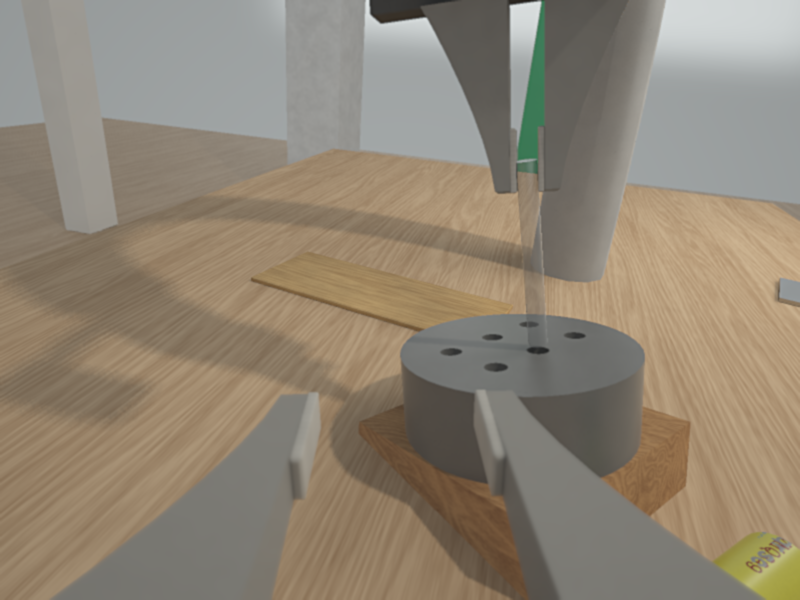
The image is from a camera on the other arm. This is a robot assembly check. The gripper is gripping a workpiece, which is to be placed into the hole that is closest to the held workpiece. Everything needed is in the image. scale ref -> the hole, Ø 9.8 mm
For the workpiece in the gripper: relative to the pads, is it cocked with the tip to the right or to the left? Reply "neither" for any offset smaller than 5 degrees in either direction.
neither

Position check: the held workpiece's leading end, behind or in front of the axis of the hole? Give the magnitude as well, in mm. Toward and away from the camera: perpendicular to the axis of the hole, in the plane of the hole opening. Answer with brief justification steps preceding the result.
Tip at (537, 344), hole at (537, 350)
Gap along the axis ≈ 2.1 mm
Pushed straight in, it lands at (538, 348)
Its miss has a component of 1.5 px away from the viewer
Scale that way ≈ 0.79 px/mm
Offset = 1.5 / 0.79 = 1.9 mm
=> Behind, 1.9 mm

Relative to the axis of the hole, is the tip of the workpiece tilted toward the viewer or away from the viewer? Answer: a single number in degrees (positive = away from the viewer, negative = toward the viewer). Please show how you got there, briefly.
If it were straight, the workpiece would be seen about 71° from end-on
It's seen about 65° from end-on
Its rear end leans 71 - 65 = 6° toward the viewer, so its tip points away from the viewer
=> 6

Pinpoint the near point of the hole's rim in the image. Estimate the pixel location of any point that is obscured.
(537, 354)

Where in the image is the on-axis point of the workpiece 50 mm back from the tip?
(530, 231)

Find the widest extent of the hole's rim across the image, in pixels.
23 px

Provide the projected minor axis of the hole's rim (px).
8 px

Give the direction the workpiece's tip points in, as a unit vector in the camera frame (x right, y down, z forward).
[0.14, 0.94, 0.32]

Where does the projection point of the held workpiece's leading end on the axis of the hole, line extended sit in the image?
(537, 345)

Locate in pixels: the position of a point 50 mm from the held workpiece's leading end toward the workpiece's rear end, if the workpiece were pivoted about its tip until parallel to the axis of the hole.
(537, 229)
